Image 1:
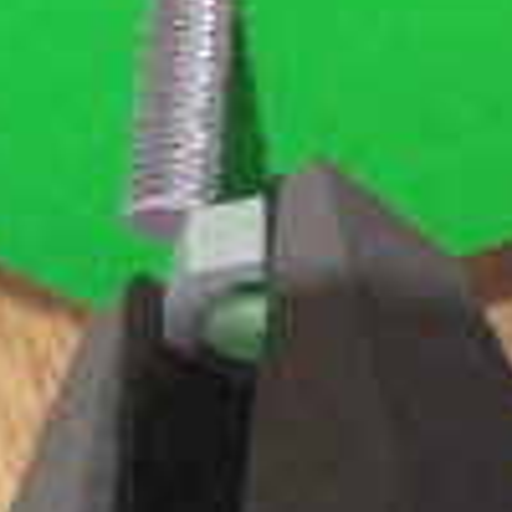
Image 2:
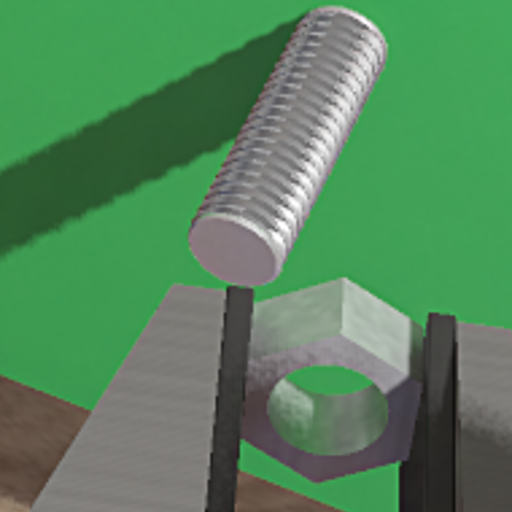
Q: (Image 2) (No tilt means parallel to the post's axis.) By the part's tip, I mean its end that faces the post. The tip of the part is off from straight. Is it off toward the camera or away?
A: away

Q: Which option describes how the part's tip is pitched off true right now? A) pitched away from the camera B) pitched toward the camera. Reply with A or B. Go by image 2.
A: A

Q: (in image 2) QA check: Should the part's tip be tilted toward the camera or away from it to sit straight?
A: The tip should be tilted 14.3° toward the camera.

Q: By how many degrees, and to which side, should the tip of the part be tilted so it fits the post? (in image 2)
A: 13.7° to the right

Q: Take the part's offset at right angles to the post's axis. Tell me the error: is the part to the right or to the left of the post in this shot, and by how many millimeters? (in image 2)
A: To the right, 10 millimeters

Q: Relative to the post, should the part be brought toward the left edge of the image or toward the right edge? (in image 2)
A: It should be brought toward the left edge.

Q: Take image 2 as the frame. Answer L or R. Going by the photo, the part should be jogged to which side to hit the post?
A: L
